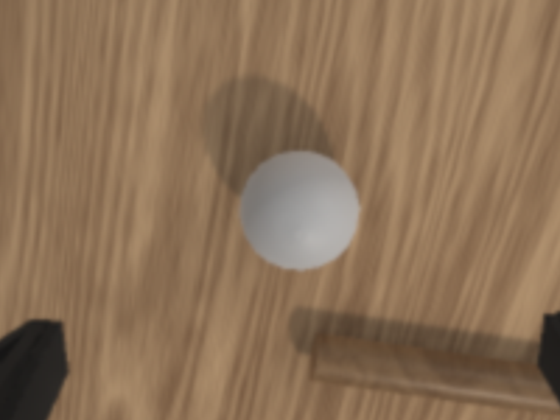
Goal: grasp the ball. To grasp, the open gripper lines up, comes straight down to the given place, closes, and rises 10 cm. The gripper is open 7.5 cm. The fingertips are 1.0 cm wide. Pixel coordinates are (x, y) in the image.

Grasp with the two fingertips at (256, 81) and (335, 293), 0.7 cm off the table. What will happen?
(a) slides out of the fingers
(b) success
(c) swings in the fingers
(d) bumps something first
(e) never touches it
b
